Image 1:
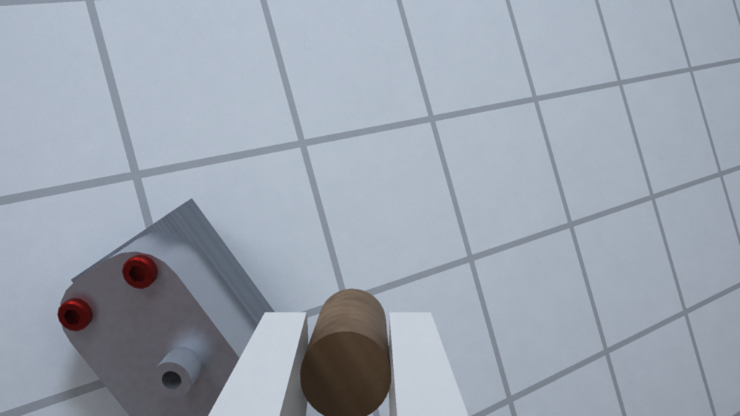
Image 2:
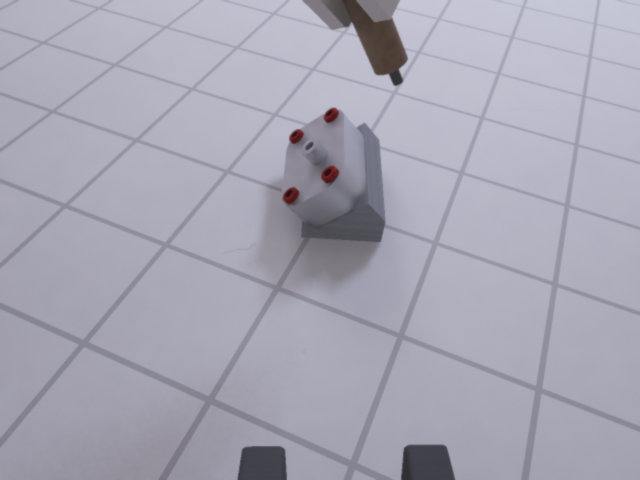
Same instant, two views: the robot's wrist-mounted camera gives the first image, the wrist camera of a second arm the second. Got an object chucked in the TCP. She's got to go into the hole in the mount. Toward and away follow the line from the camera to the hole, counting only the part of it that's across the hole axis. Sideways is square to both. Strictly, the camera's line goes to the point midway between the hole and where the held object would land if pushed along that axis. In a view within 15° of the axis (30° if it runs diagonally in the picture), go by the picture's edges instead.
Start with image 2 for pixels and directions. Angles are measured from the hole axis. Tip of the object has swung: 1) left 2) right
1

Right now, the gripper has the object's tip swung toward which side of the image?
Left

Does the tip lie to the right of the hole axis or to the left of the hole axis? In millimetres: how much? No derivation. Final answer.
right, 35.6 mm

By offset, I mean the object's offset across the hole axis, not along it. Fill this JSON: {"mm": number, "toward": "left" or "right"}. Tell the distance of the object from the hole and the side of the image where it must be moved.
{"mm": 35.6, "toward": "left"}

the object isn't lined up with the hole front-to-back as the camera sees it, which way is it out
forward, toward the camera

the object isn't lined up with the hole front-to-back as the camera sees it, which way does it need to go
back, away from the camera

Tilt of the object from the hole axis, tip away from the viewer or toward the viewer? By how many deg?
toward, 2 deg

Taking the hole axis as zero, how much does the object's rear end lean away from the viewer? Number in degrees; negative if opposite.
2
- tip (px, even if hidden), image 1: (353, 313)
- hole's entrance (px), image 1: (171, 380)
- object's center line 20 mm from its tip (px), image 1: (349, 344)
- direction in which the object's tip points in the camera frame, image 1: [0.00, -0.06, 1.00]
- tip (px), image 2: (398, 82)
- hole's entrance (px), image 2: (309, 146)
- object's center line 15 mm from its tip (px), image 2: (380, 39)
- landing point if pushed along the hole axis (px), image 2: (408, 97)
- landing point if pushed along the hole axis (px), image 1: (357, 299)

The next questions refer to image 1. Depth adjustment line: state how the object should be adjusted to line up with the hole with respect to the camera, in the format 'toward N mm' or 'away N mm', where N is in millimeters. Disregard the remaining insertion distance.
away 33.5 mm
